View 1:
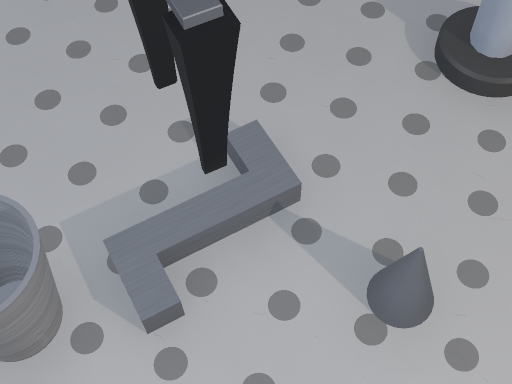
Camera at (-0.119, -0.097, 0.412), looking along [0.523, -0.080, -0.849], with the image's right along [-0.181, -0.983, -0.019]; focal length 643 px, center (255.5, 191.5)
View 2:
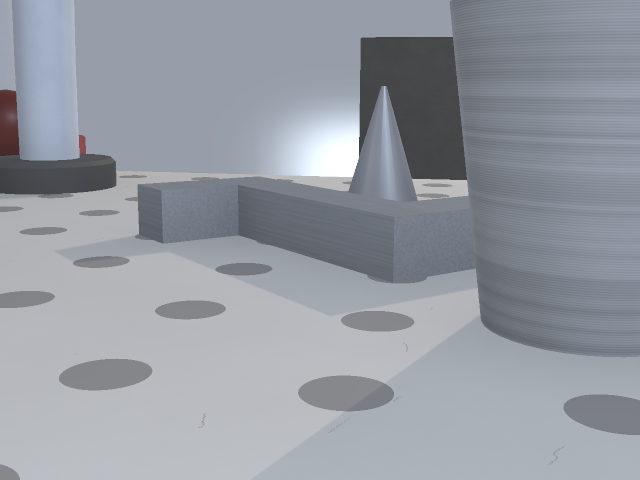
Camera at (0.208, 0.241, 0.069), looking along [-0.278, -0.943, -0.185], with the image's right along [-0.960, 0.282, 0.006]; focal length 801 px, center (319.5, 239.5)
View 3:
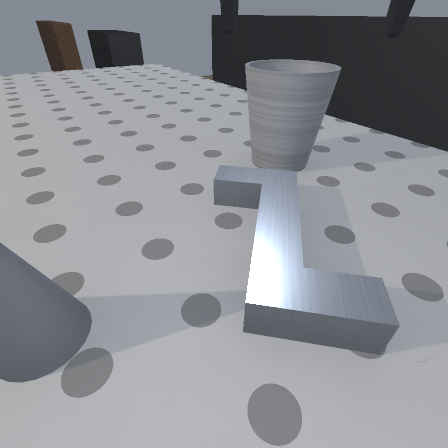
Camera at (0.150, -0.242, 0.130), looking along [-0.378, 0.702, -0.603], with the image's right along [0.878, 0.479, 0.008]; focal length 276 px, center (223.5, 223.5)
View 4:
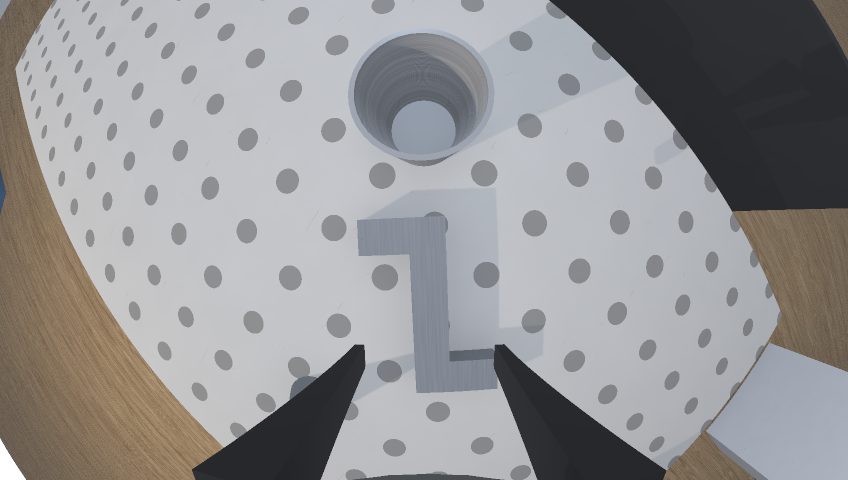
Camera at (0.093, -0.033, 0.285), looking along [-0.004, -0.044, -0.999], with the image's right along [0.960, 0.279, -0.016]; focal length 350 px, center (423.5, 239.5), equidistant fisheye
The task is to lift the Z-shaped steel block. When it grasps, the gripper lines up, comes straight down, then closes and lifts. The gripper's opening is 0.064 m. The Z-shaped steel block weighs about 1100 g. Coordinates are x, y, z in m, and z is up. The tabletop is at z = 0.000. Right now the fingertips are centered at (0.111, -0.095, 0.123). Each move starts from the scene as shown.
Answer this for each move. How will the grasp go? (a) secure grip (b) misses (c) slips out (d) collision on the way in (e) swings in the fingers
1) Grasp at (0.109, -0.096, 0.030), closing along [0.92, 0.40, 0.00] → b
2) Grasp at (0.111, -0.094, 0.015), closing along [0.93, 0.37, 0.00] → a
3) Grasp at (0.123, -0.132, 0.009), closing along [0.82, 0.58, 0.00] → e
